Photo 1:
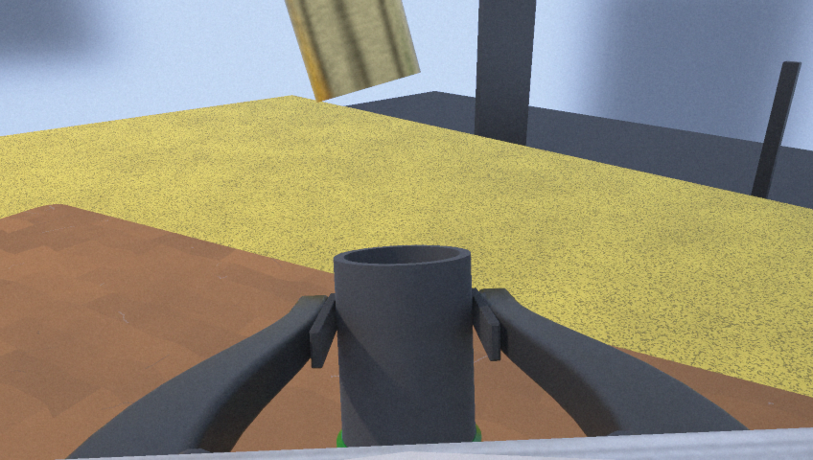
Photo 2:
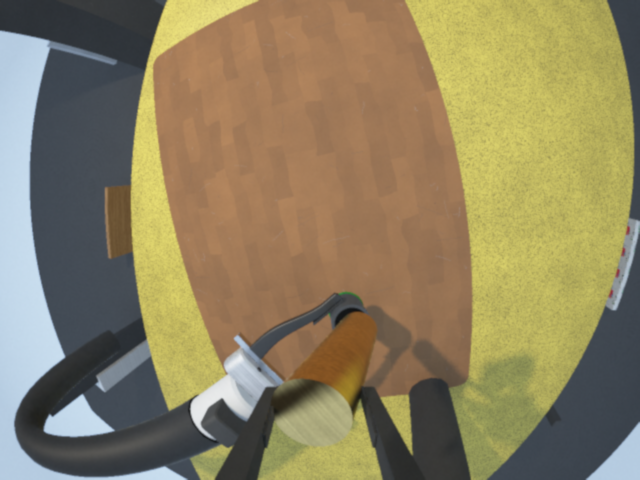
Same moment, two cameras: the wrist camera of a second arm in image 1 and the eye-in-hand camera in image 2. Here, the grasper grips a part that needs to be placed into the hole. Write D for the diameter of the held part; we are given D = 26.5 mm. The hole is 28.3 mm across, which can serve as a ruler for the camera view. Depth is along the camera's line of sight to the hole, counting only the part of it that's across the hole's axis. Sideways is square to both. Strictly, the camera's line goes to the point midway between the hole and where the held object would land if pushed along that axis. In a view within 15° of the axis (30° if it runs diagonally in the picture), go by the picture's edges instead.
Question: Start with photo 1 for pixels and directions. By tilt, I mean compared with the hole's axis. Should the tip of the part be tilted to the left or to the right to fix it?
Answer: The tip should be tilted to the left.
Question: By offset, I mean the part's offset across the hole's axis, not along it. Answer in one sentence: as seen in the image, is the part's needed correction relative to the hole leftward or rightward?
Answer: Its needed correction is rightward.
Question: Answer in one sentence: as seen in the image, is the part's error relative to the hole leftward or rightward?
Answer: Its error is leftward.
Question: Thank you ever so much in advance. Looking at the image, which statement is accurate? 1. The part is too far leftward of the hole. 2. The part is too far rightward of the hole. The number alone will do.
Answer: 1
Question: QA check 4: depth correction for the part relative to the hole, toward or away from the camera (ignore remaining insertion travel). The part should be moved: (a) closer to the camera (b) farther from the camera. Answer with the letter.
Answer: a
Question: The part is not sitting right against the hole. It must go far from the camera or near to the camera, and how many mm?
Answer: Near to the camera, by 5.1 mm.
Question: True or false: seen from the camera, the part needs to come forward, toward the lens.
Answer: True
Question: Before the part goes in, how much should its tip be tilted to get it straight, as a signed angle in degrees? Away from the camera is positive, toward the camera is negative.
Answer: -9°
